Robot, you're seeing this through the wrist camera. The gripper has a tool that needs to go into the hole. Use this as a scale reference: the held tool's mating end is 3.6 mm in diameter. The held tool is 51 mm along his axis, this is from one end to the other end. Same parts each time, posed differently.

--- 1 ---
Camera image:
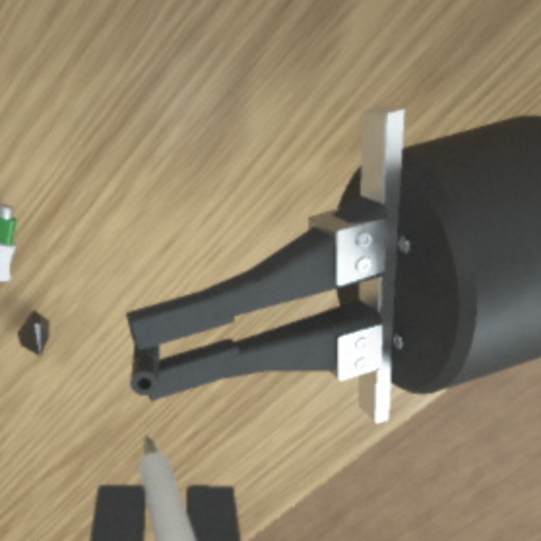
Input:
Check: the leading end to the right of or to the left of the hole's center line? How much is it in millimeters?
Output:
right, 1.5 mm
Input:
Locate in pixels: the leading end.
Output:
(146, 436)

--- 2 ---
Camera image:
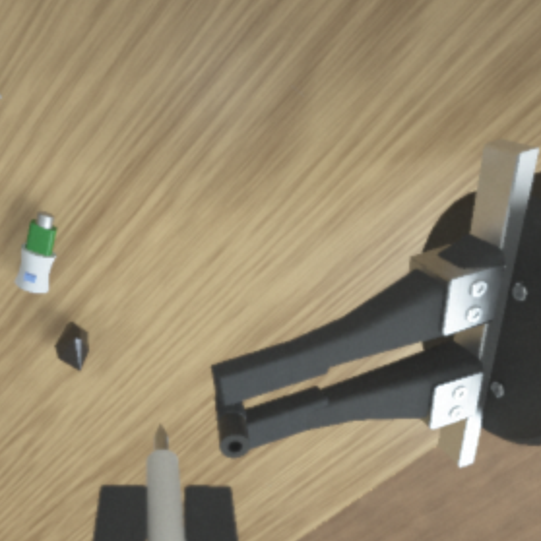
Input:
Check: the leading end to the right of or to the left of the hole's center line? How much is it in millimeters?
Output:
left, 19.7 mm
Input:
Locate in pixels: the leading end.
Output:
(160, 424)
